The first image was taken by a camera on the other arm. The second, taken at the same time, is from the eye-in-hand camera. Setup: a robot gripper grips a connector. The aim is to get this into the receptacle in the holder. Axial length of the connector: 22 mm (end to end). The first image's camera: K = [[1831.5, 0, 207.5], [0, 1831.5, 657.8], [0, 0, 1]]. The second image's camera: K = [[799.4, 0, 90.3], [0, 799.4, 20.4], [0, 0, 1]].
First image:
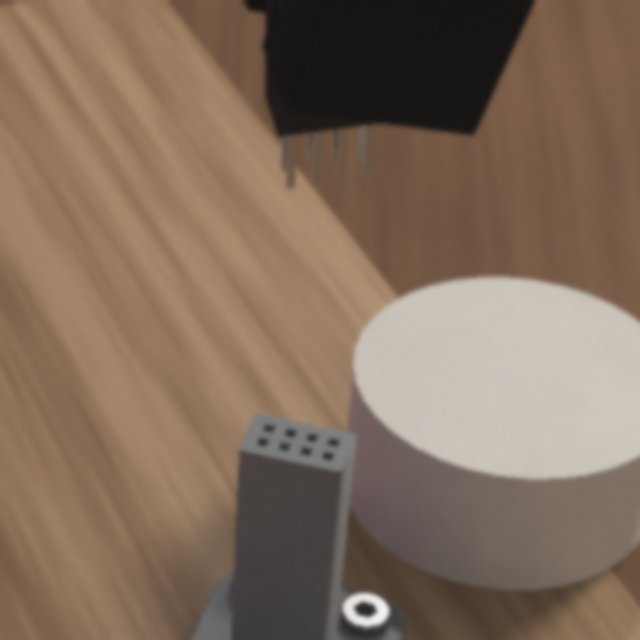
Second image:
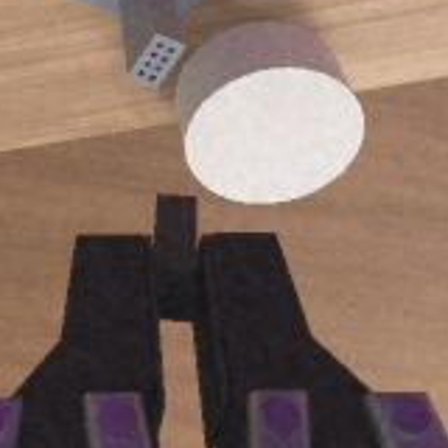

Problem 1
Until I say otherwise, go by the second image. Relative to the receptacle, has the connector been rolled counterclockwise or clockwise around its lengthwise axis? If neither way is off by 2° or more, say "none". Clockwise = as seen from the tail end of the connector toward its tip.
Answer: counterclockwise

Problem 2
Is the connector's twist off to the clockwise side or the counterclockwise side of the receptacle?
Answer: counterclockwise
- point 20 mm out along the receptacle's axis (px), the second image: [167, 127]

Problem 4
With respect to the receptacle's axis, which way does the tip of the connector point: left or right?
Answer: right
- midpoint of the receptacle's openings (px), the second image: [156, 61]
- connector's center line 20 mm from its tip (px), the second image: [174, 283]
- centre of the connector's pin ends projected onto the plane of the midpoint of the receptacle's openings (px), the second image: [154, 64]
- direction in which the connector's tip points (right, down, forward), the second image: [0.10, -0.49, 0.87]
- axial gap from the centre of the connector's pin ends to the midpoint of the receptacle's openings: 34.6 mm

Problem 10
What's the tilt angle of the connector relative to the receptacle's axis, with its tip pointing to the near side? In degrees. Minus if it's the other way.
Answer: -5

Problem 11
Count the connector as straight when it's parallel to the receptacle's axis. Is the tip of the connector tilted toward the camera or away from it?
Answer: away

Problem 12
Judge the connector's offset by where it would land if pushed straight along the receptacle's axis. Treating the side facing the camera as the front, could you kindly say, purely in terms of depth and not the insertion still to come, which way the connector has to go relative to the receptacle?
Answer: Toward the front

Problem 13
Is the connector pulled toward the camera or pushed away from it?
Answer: pushed
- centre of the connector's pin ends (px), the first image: [325, 173]
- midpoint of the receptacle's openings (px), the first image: [297, 441]
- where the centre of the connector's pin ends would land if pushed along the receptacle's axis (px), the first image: [304, 443]
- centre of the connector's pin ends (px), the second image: [174, 189]

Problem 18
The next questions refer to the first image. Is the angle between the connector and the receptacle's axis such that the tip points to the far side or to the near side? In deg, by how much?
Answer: far side, 8°

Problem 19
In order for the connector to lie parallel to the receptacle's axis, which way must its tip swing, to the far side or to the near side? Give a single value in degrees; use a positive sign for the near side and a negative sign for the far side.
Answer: 8
